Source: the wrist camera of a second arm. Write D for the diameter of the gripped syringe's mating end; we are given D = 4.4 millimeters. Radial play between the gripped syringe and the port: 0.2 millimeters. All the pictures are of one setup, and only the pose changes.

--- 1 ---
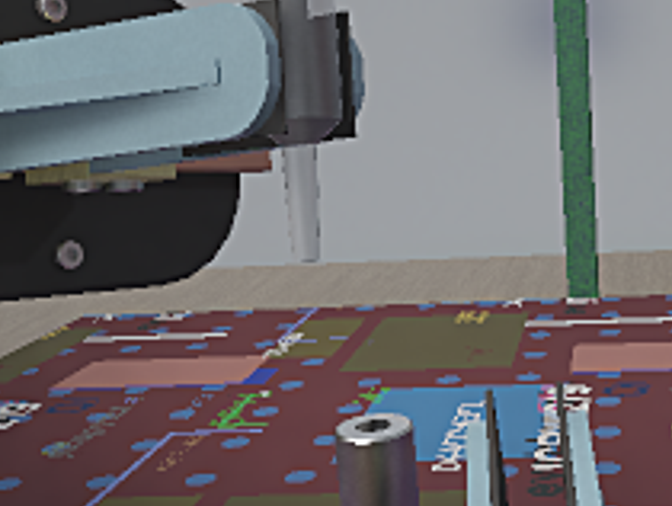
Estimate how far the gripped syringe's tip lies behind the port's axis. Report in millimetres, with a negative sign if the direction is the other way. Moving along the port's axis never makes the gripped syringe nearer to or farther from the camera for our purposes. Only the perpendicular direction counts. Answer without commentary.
4
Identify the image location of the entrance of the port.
(373, 425)
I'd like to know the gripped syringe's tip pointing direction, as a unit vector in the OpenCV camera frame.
[0.06, 1.00, 0.05]

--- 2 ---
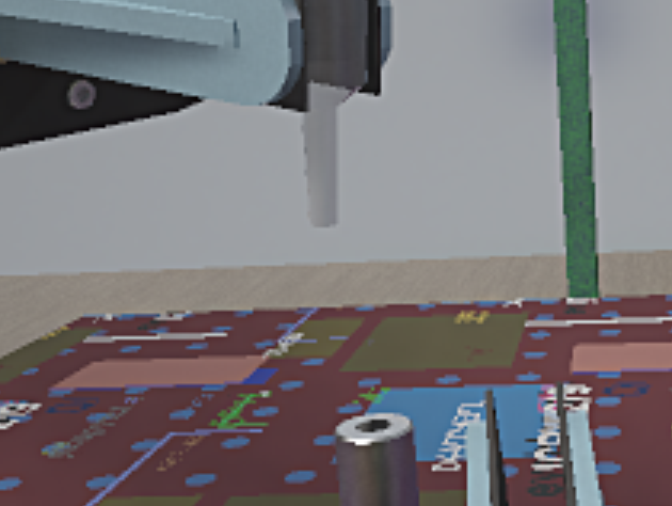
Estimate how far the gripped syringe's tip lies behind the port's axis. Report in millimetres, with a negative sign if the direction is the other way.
1
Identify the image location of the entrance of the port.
(373, 425)
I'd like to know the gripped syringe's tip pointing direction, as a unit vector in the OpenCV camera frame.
[-0.04, 0.94, 0.35]

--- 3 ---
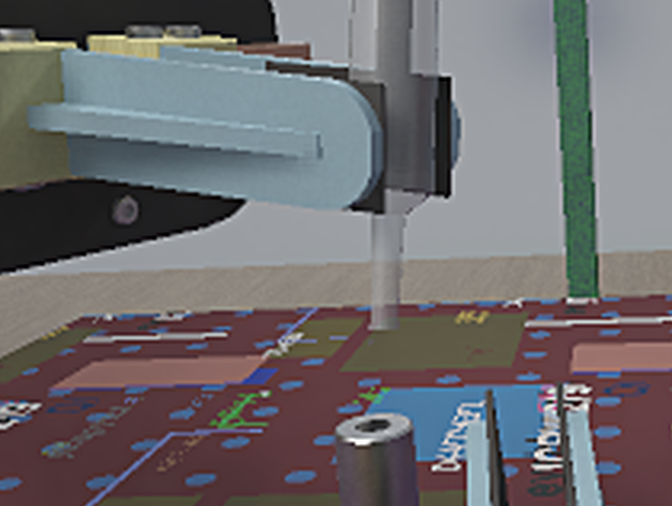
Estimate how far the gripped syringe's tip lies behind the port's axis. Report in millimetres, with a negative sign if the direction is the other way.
2
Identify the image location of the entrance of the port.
(373, 425)
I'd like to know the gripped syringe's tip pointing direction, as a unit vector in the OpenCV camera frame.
[-0.03, 1.00, -0.05]

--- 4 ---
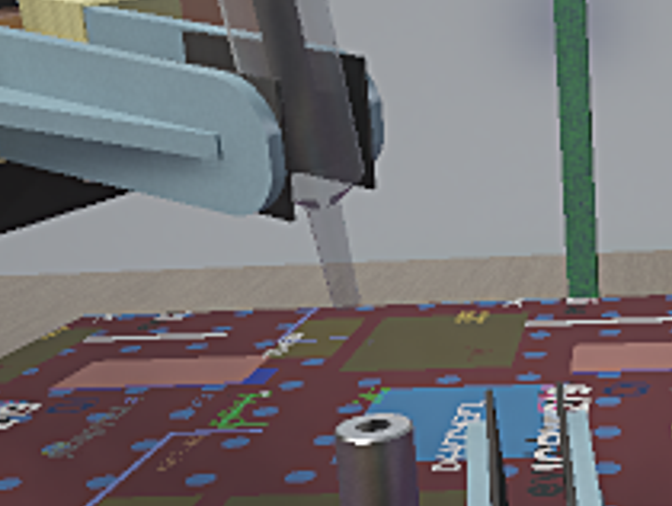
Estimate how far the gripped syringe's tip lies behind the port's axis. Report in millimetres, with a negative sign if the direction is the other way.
2
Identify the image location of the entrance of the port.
(373, 425)
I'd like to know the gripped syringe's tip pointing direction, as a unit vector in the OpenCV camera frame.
[0.10, 0.86, 0.50]

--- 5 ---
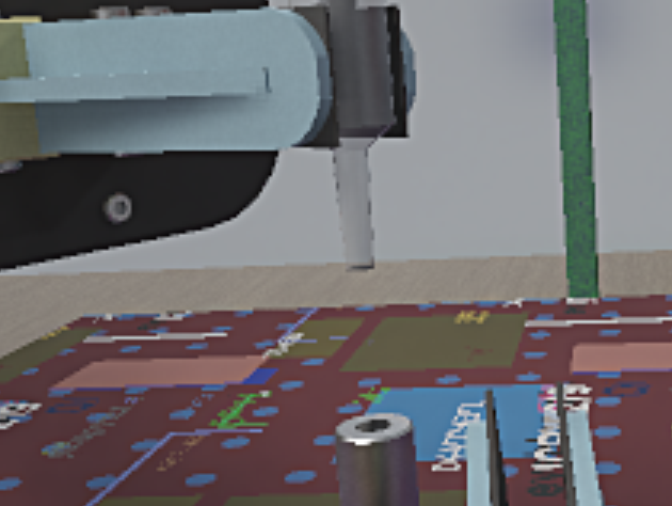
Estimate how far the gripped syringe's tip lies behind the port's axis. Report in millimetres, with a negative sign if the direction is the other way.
0
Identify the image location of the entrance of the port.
(373, 425)
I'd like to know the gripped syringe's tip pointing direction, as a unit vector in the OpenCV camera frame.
[0.05, 0.98, 0.18]

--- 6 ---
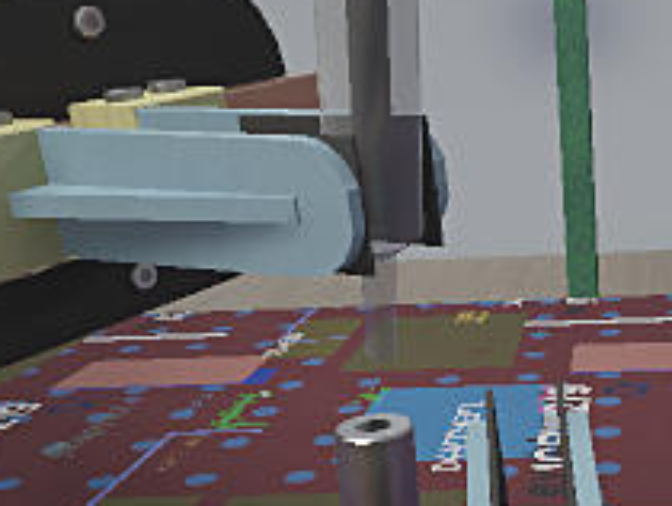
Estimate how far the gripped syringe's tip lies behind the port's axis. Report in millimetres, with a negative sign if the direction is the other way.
1
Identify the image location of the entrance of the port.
(373, 425)
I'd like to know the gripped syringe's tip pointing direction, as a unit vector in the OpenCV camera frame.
[-0.04, 0.89, 0.45]

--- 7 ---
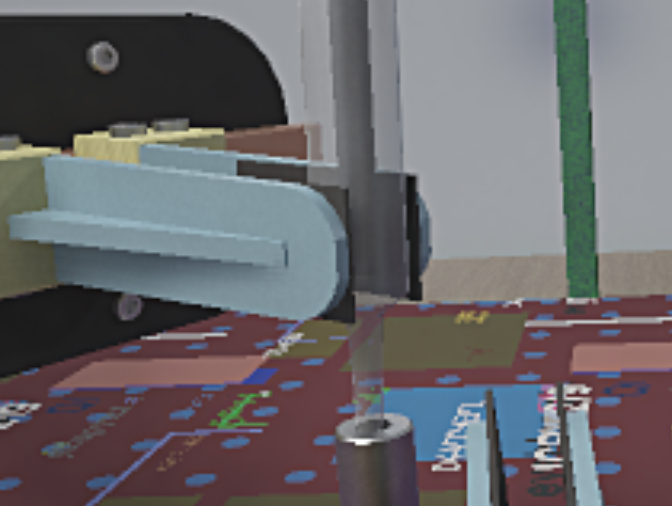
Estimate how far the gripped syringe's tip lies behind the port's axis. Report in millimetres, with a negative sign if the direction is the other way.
-1
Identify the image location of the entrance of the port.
(373, 425)
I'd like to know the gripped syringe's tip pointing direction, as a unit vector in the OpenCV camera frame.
[0.01, 0.98, 0.21]

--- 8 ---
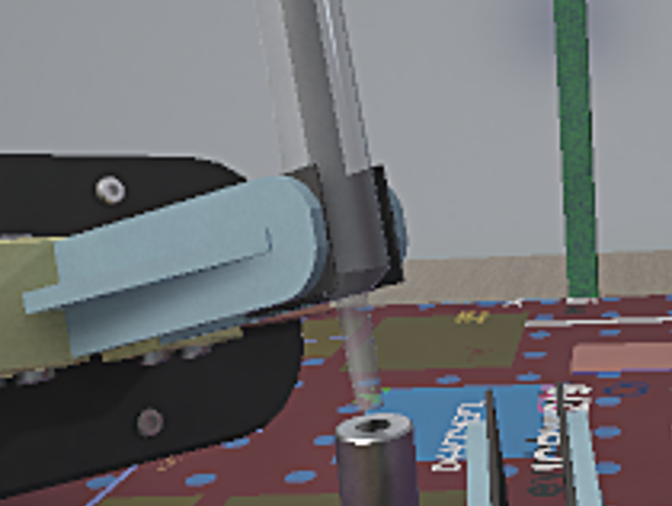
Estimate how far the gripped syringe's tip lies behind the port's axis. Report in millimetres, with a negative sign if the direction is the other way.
3
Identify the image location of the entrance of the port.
(373, 425)
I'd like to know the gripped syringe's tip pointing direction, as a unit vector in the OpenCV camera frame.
[0.19, 0.98, -0.06]
